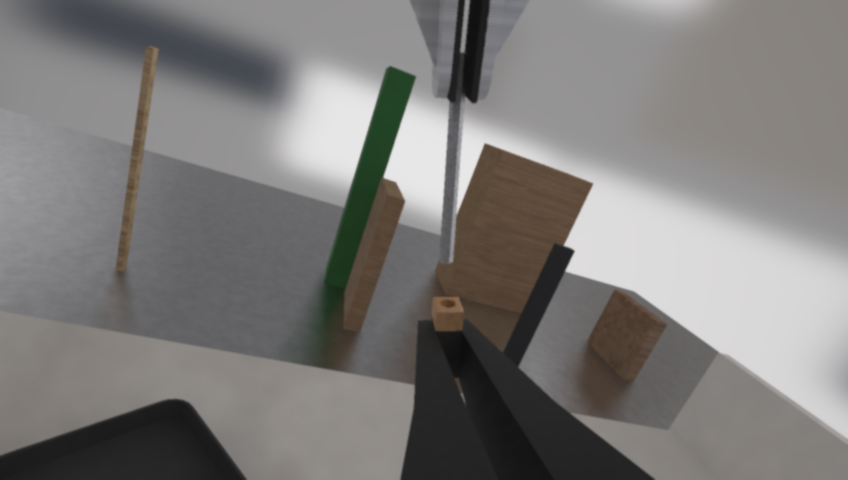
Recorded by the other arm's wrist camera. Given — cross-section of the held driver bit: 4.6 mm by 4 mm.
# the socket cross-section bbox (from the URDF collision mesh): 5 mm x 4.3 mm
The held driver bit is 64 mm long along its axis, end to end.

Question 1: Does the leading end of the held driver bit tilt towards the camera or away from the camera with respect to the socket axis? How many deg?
6° towards

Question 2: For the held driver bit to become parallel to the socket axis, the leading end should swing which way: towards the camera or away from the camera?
Away

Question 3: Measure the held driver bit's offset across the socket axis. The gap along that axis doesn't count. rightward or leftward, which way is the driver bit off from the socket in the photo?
leftward

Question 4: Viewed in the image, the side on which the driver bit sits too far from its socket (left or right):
Left

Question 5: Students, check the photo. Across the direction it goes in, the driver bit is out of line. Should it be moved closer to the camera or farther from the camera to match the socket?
Closer

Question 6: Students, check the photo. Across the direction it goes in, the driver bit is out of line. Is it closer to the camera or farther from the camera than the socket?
Farther

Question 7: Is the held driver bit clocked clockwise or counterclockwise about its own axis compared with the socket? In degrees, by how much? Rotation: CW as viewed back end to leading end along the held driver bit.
Hard to tell from this view: somewhere between 5° clockwise and 24° counterclockwise. I'd look again from closer, or from another side.

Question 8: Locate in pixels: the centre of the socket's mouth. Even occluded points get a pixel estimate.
(448, 303)

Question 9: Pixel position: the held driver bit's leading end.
(445, 261)

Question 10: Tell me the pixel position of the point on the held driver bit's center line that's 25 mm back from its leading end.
(451, 186)

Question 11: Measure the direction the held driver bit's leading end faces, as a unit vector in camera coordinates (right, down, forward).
[-0.05, 0.96, 0.27]

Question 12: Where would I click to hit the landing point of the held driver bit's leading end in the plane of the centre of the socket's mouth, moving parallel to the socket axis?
(445, 273)
